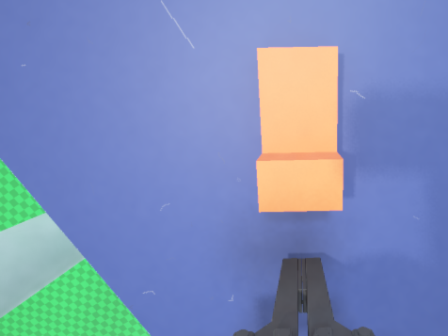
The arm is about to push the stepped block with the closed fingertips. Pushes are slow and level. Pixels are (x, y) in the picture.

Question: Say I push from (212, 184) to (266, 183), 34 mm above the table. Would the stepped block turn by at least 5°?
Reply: Yes.
